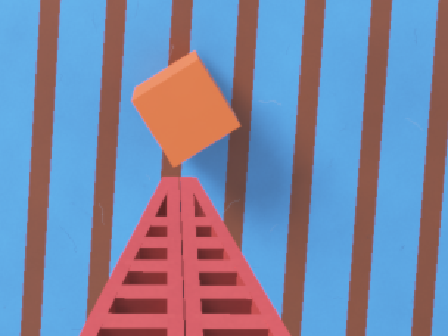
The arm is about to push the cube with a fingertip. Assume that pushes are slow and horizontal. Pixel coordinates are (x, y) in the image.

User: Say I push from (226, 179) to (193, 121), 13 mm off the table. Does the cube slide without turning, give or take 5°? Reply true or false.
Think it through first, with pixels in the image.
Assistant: In the image, it goes mostly up.
The center of mass is at (184, 105).
The push's line passes through the center of mass.
Pushing up, through the center of mass, slides it with almost no turn.
Answer: true
